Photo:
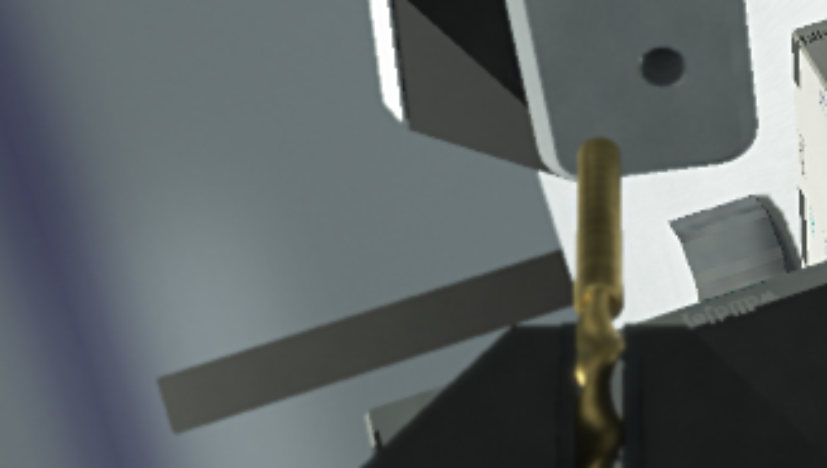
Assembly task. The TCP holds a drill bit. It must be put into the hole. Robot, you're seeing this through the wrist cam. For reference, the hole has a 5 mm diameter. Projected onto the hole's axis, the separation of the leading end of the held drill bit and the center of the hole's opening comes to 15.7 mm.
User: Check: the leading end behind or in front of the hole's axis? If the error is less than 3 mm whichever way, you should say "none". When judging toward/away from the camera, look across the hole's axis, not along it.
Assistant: none
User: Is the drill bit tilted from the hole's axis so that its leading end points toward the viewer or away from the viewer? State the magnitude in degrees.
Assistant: 4° away
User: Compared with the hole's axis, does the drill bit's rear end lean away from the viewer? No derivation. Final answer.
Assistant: no
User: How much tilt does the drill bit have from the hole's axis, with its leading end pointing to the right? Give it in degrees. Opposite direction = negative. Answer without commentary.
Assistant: 0
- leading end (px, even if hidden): [599, 153]
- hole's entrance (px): [662, 68]
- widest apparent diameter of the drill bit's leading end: 34 px
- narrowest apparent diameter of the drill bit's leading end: 30 px
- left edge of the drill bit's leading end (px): [582, 154]
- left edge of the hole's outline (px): [640, 69]
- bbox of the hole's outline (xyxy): [640, 49, 685, 88]
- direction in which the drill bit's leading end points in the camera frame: [-0.01, -0.55, 0.84]
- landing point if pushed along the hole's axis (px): [599, 75]
